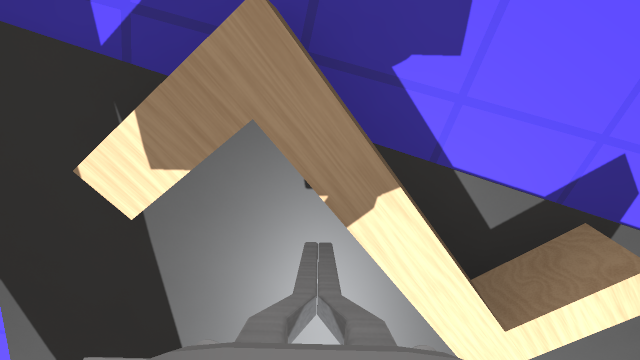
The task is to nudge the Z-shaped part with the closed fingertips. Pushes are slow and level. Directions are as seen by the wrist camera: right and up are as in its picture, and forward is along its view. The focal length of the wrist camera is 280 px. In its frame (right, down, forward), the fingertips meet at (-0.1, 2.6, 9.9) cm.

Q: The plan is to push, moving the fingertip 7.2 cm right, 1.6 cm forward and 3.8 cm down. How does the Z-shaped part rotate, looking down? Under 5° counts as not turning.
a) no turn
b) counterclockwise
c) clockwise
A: b

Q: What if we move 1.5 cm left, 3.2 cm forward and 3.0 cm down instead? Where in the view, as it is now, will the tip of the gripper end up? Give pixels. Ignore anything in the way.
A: (285, 298)
